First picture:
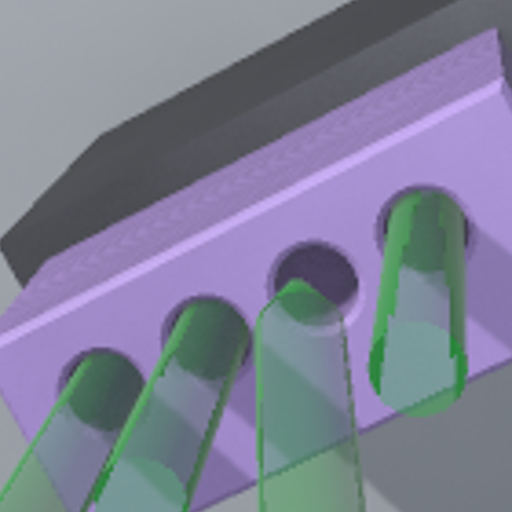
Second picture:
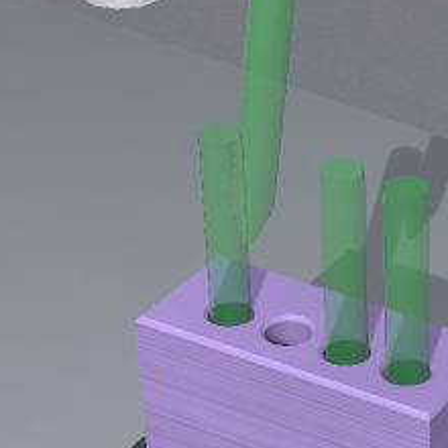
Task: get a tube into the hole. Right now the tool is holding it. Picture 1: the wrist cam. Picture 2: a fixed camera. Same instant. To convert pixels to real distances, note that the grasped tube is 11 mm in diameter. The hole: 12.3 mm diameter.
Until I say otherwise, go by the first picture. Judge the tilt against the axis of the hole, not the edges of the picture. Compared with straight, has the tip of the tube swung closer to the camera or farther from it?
closer
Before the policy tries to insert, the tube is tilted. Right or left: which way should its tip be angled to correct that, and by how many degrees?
Right, 10 degrees
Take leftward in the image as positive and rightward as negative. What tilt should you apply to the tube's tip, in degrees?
-10°
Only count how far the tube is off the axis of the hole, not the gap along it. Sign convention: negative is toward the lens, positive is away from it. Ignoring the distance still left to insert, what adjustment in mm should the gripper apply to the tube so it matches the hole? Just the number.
9
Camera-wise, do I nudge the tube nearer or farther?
farther
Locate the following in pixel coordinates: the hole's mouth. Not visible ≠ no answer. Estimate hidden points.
(315, 288)
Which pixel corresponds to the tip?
(297, 288)
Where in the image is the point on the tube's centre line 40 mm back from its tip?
(310, 488)
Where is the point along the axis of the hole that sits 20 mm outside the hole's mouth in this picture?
(303, 336)
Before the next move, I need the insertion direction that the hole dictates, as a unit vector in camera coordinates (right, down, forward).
[0.14, -0.12, 0.98]
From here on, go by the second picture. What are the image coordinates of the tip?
(248, 242)
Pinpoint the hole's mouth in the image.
(288, 329)
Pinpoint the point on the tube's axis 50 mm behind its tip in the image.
(267, 49)
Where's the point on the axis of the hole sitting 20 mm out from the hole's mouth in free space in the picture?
(285, 265)
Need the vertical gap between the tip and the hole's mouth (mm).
30 mm
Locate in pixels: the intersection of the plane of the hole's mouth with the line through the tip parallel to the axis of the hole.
(254, 340)
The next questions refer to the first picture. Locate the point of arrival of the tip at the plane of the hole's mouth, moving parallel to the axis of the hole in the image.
(316, 223)
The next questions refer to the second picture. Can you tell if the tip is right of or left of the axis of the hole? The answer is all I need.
Left
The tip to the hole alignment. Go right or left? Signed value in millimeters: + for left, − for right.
-9
